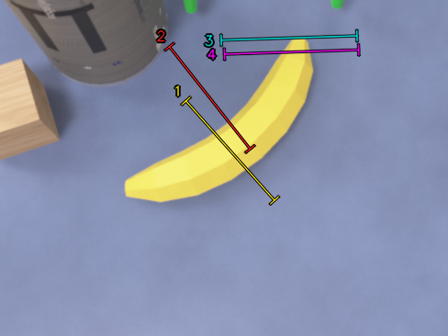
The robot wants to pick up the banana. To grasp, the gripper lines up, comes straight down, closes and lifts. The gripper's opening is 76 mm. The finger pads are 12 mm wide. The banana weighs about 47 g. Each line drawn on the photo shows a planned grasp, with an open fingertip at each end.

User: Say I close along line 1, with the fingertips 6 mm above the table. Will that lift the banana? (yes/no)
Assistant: yes
